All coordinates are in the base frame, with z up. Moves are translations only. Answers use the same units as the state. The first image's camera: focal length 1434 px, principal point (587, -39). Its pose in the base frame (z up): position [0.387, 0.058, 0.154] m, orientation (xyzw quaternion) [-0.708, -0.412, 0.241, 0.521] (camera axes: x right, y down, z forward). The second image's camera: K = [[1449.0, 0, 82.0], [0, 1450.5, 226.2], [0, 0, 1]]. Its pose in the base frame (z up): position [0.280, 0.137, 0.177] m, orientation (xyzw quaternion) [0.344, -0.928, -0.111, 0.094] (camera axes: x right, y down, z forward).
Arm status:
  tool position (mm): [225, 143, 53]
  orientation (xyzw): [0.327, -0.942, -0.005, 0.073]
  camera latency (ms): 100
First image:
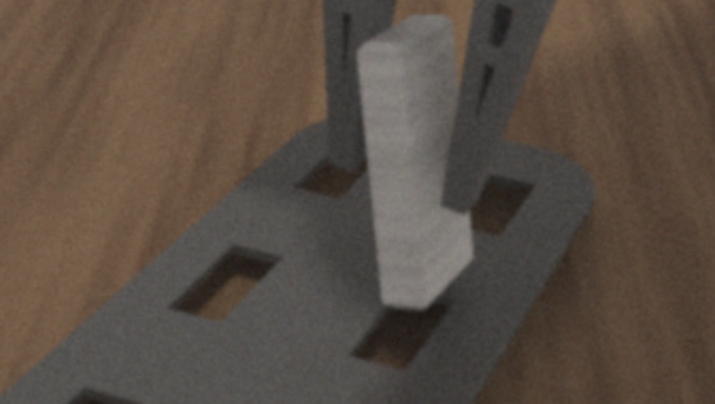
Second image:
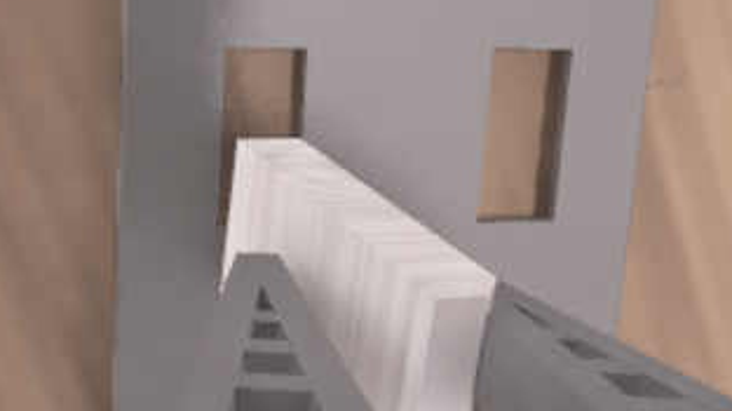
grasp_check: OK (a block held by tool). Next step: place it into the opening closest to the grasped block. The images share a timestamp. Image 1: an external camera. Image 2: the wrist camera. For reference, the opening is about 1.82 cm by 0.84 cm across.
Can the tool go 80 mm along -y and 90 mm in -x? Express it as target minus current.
[-90, -80, 0]

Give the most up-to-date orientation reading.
[0.327, -0.942, -0.005, 0.073]
